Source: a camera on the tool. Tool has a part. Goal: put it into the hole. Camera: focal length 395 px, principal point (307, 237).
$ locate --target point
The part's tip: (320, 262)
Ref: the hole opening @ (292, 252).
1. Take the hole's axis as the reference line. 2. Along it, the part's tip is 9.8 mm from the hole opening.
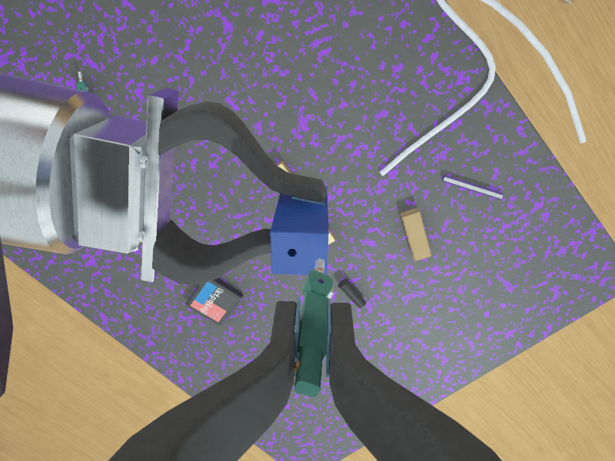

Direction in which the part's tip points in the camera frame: [0.08, -0.48, 0.87]
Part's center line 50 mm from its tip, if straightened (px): (319, 363)
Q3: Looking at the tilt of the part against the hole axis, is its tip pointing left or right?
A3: Right
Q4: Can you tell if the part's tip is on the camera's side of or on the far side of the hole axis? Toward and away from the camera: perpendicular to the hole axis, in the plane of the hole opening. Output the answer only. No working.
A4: Camera's side
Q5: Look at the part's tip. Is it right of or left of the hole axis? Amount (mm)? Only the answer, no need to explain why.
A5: Right, 10.8 mm
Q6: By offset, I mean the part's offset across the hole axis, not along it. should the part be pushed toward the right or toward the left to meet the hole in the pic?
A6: toward the left
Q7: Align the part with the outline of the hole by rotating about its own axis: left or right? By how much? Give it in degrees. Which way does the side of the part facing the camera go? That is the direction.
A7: Can't tell exactly from this view: probably between 25.0° left and 5.0° right. A closer look or another angle would help.
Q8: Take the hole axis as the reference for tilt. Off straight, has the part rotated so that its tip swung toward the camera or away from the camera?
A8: Toward the camera
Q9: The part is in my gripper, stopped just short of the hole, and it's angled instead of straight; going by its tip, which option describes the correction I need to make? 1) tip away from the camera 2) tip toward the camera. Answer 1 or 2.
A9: 1
